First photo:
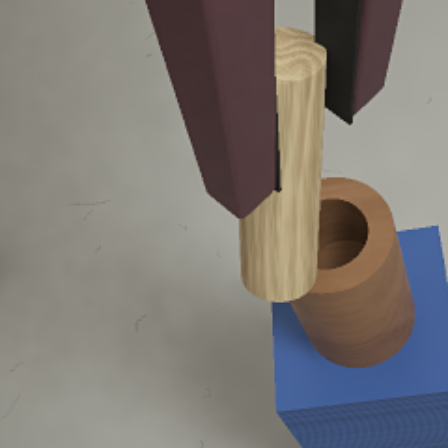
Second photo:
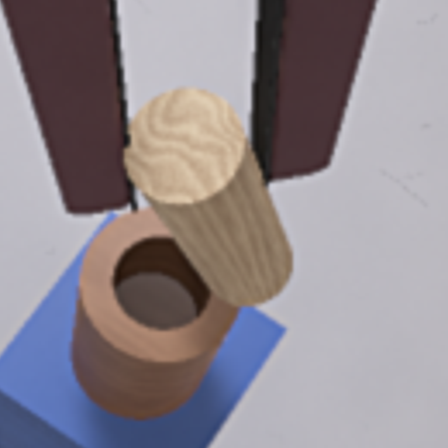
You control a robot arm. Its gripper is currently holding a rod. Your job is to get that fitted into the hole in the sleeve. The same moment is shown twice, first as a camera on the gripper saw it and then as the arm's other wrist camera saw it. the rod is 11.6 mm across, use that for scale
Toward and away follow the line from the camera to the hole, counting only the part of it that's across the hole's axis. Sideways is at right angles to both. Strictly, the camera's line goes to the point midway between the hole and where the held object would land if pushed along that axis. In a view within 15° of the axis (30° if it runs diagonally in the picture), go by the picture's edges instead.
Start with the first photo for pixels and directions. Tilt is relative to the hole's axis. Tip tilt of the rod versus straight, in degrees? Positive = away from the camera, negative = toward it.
-10°
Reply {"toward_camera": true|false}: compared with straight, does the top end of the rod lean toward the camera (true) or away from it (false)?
{"toward_camera": false}
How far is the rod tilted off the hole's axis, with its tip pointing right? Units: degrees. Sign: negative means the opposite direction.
-17
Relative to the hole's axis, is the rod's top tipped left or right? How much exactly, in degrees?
Right, 17 degrees
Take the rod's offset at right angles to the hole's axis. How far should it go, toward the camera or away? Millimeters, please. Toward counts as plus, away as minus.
-4.8 mm
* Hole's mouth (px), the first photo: (328, 233)
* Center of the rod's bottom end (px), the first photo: (278, 272)
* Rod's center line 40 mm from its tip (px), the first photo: (279, 55)
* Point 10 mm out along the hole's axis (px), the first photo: (316, 201)
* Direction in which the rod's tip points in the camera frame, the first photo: [-0.02, 0.68, 0.73]
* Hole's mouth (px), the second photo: (162, 282)
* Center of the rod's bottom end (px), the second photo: (247, 262)
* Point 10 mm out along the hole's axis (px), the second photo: (171, 254)
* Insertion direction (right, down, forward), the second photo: [-0.15, 0.31, 0.94]
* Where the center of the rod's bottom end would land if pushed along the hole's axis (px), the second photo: (243, 271)
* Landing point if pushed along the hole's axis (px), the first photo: (283, 282)
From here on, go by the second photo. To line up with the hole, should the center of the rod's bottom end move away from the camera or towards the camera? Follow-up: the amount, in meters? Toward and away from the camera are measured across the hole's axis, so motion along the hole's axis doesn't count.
Towards, 0.0058 m
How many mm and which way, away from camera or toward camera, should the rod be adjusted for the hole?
5.8 mm toward the camera.
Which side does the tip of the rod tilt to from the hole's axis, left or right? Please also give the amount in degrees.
Right, 16 degrees
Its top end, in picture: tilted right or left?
left
